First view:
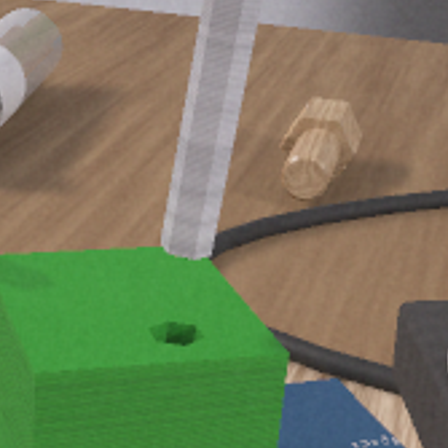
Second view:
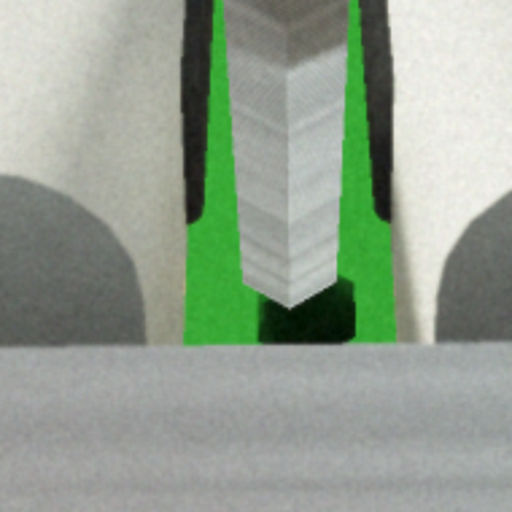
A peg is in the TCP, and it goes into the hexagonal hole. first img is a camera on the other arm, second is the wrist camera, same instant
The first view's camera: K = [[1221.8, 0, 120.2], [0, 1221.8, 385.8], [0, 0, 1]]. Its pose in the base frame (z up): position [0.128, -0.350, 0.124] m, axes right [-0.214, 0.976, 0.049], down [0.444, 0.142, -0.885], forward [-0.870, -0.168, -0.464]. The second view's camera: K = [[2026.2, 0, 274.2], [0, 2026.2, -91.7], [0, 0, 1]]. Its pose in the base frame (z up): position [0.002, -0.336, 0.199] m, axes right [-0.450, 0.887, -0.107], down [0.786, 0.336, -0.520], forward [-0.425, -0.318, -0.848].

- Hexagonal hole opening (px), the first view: x=176, y=333
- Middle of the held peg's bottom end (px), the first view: x=185, y=249
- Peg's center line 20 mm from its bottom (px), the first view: x=210, y=118
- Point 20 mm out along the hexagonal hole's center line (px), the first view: x=185, y=210
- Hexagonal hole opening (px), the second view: x=305, y=311
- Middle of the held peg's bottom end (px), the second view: x=289, y=257
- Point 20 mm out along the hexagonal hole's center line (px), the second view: x=279, y=213
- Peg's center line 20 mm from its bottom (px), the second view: x=287, y=150
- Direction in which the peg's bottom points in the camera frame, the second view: [0.01, 0.50, 0.87]
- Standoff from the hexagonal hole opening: 14 mm
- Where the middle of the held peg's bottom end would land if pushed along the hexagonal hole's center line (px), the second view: x=307, y=324
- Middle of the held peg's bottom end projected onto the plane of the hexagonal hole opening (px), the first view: x=178, y=336
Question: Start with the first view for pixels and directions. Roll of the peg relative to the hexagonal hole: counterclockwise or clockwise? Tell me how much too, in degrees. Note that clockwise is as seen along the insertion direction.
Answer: 0 degrees
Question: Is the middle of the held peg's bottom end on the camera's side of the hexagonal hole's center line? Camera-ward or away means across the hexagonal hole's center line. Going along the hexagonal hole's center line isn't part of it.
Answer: Yes
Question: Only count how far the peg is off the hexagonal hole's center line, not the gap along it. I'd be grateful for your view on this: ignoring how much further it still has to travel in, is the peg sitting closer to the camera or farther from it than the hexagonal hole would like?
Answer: closer
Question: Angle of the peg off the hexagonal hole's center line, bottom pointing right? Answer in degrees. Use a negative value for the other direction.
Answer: -6
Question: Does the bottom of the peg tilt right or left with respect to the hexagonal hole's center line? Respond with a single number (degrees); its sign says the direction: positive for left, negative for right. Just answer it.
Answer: 6
